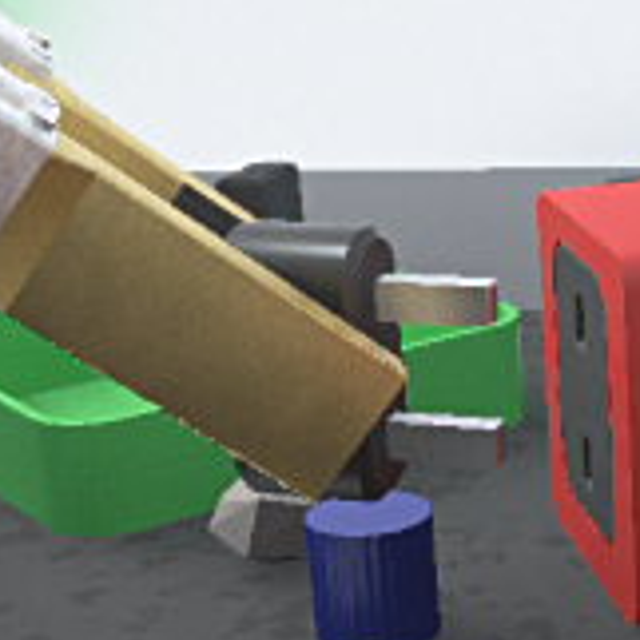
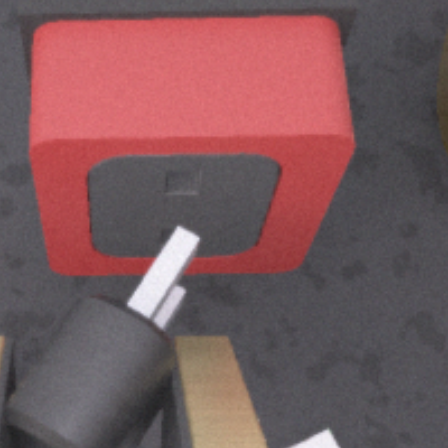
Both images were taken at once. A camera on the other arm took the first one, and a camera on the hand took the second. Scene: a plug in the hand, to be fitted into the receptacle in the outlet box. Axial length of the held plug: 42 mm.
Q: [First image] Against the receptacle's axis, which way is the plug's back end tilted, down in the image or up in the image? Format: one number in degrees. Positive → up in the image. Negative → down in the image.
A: 10
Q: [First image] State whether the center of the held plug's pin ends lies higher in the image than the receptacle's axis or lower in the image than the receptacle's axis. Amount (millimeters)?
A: higher, 4.0 mm
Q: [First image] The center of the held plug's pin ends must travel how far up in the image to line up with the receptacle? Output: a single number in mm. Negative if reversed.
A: -4.0
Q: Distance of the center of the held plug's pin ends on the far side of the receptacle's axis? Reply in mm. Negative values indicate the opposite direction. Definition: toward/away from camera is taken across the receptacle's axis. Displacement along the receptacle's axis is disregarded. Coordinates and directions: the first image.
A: -1.0
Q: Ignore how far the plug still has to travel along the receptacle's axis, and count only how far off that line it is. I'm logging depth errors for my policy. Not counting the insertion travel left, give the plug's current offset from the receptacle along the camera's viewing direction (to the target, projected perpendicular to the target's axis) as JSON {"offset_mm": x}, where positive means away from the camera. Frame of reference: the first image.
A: {"offset_mm": -1.0}
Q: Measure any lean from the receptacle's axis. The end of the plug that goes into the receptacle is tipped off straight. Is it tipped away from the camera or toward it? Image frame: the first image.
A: toward
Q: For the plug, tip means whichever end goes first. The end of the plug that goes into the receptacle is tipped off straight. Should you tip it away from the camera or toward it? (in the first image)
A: away
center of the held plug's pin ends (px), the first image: (498, 375)
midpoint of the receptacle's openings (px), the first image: (582, 391)
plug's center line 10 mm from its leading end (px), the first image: (436, 371)
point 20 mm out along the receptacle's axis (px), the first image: (452, 407)
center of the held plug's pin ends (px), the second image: (182, 265)
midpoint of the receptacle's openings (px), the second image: (179, 212)
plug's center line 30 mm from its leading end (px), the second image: (91, 406)
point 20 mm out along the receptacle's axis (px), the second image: (183, 312)
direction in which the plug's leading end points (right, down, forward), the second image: [0.53, -0.77, 0.34]
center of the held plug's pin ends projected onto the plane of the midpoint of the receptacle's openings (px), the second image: (179, 202)
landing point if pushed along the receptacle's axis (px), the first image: (581, 365)
